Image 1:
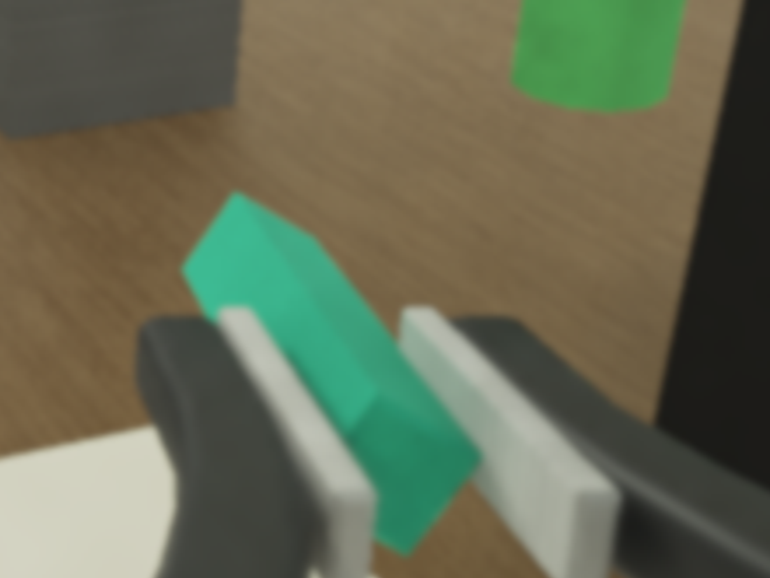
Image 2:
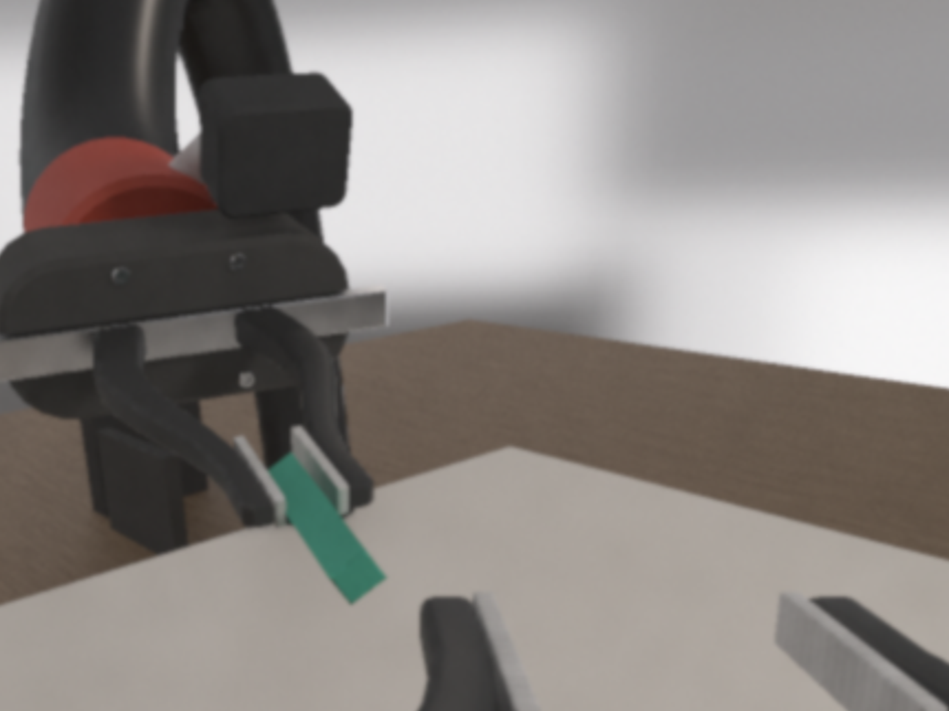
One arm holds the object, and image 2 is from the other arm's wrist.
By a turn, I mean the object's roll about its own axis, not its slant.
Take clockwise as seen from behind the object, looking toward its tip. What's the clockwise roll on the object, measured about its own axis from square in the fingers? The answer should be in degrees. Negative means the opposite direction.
31
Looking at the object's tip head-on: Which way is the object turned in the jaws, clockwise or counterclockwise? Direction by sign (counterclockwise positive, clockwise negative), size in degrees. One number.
31
